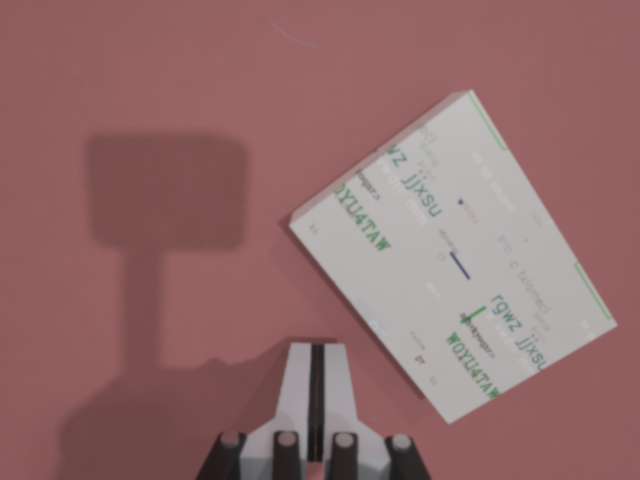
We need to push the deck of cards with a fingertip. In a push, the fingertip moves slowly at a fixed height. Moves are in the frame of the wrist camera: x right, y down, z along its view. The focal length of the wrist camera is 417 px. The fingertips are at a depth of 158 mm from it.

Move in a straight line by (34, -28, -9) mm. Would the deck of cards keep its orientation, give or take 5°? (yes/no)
yes

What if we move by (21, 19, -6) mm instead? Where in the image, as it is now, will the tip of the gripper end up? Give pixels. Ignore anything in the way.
(376, 419)

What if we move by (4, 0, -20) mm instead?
(328, 378)

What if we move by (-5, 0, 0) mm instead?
(305, 361)

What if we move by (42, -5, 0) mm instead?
(429, 348)

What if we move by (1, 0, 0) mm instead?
(321, 361)
